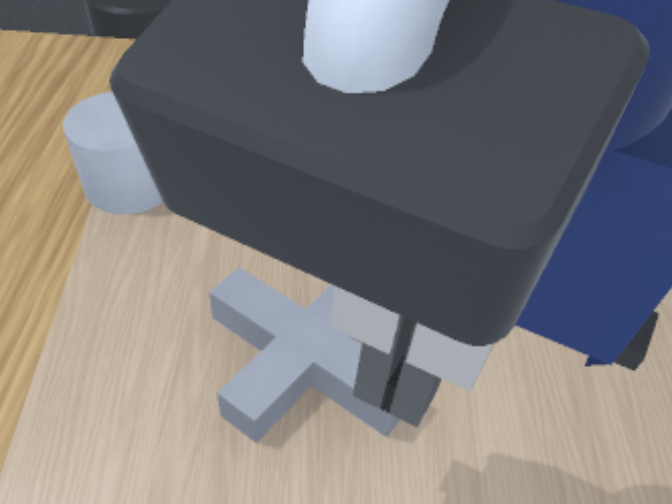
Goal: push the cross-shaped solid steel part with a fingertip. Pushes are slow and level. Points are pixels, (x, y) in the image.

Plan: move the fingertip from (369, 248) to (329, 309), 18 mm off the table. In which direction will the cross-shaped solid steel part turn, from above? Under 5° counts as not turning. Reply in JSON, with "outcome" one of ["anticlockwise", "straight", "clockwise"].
{"outcome": "straight"}
